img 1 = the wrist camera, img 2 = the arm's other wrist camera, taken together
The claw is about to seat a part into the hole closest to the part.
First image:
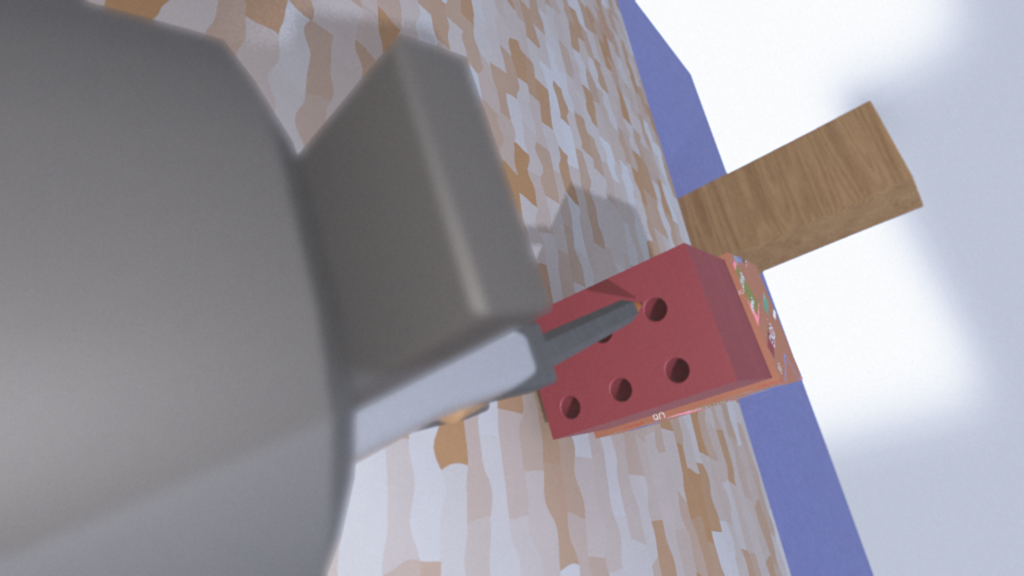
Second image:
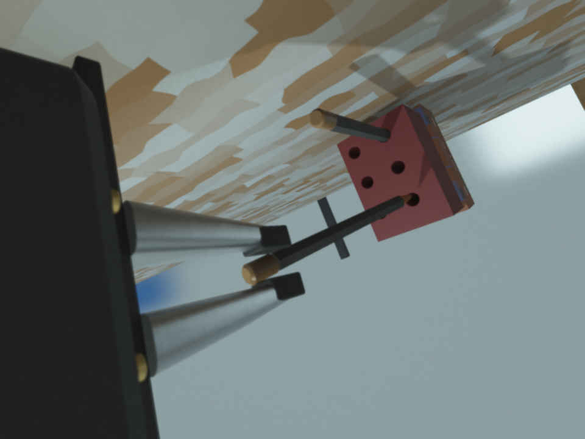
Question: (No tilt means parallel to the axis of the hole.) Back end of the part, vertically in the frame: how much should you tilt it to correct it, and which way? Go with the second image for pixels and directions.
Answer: 10°, up
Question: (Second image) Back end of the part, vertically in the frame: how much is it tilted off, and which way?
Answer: 10°, down
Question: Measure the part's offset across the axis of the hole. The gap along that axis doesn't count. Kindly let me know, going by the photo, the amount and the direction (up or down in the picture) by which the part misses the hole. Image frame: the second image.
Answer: Up, 3.3 mm
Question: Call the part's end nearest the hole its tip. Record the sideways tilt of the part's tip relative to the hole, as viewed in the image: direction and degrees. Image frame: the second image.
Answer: Right, 11°
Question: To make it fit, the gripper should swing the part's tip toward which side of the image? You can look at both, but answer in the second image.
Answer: Left
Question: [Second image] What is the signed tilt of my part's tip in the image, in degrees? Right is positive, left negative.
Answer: 11°
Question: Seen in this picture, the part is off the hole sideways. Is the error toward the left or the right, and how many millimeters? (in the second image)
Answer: Toward the right, 1.4 mm
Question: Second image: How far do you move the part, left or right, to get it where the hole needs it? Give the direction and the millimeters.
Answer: 1.4 mm left
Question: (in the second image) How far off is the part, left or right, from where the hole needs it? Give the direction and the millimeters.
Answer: 1.4 mm right
